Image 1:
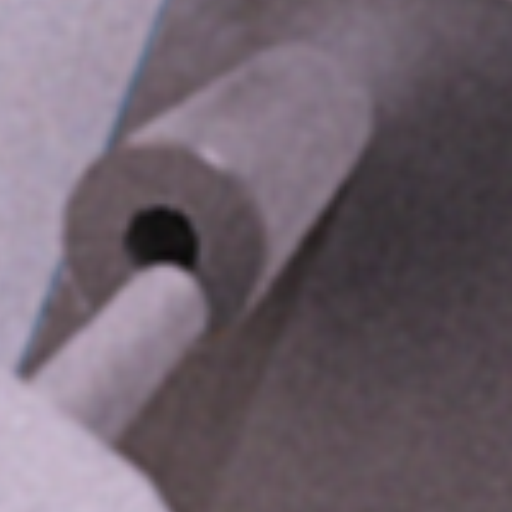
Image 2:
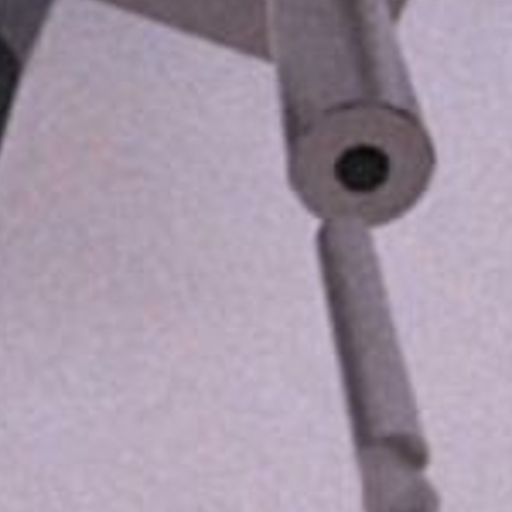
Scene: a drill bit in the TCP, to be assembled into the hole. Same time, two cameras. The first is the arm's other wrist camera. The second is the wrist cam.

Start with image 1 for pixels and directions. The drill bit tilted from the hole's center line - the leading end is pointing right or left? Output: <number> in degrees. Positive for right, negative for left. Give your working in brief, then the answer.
Leading end at (167, 305)
10 mm back along its center line: (115, 363)
If it were straight, that would be at (119, 359)
The difference has a component of 4.1 px left
At about 22.35 px/mm, that's 4.1 / 22.35 = 0.2 mm
Its rear end leans asin(0.2 / 10) = 1° that way, so its leading end points right
Answer: 1

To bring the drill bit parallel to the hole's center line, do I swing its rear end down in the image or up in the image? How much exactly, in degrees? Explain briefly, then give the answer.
Leading end at (167, 305)
10 mm back along its center line: (115, 363)
If it were straight, that would be at (119, 359)
The difference has a component of 4.6 px down in the image
At about 23.2 px/mm, that's 4.6 / 23.2 = 0.2 mm
Its rear end leans asin(0.2 / 10) = 1° that way, so its leading end points up in the image
Answer: 1 degree up

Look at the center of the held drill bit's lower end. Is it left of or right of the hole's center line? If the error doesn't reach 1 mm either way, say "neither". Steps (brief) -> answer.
Leading end at (167, 305), hole at (161, 245)
Gap along the axis ≈ 10.8 mm
Pushed straight in, it lands at (209, 259)
Its miss has a component of 47.8 px right
Scale that way ≈ 18.04 px/mm
Offset = 47.8 / 18.04 = 2.6 mm
Answer: Right

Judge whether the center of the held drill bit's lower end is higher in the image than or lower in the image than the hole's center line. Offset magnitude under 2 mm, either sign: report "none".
none

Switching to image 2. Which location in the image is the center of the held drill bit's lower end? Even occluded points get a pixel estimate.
(342, 236)

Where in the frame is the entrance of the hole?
(362, 169)

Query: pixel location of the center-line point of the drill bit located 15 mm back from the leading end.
(371, 365)

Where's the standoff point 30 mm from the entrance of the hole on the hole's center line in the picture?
(420, 420)

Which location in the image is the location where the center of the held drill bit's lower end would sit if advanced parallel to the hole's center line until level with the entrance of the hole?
(328, 163)
